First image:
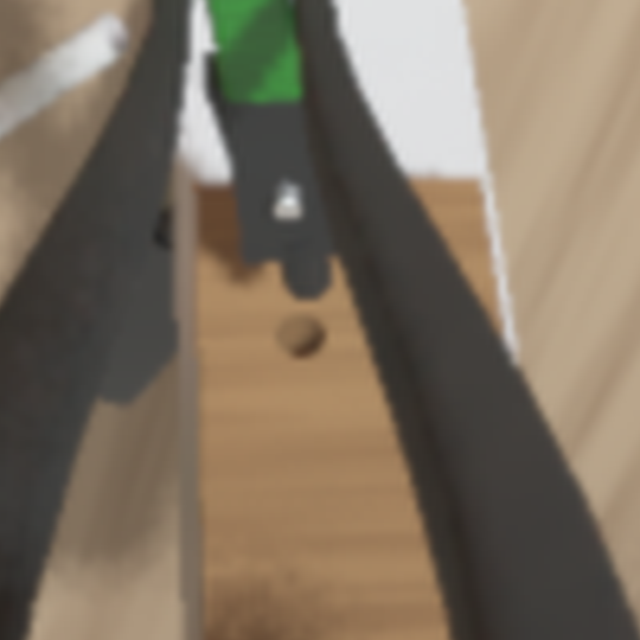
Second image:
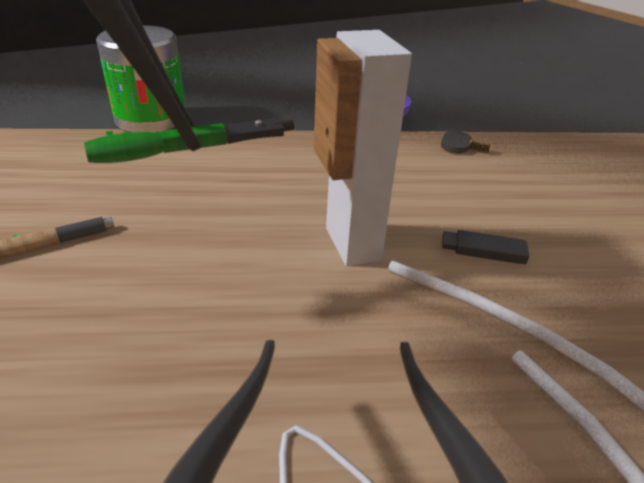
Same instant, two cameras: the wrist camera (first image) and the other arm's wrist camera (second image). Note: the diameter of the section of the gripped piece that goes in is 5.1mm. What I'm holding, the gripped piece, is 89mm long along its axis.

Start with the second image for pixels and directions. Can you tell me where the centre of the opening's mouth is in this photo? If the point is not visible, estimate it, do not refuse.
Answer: (327, 132)
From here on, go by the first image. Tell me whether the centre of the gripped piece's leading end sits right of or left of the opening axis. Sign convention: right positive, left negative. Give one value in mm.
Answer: 0.7
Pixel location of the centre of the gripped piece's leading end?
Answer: (308, 280)
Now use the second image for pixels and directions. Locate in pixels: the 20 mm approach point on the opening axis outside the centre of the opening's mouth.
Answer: (286, 136)
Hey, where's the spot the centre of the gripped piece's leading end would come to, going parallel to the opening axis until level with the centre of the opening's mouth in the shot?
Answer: (327, 121)
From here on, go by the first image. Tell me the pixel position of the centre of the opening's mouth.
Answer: (300, 335)
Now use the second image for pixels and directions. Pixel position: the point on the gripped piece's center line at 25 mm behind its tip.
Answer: (240, 131)
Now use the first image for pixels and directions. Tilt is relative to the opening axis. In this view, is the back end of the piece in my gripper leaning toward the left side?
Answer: Yes
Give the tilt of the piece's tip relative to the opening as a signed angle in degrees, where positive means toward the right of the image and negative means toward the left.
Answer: +7°
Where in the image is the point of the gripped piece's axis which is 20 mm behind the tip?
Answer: (282, 152)
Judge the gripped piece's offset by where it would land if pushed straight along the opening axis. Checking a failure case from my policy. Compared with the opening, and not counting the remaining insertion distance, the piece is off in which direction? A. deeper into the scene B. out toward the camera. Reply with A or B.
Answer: B
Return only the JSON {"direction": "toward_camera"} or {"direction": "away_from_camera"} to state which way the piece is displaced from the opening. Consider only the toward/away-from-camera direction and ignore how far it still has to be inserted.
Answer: {"direction": "toward_camera"}
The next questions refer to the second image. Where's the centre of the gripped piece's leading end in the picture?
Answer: (292, 124)
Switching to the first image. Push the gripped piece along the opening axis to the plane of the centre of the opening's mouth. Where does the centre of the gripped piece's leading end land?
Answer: (307, 382)
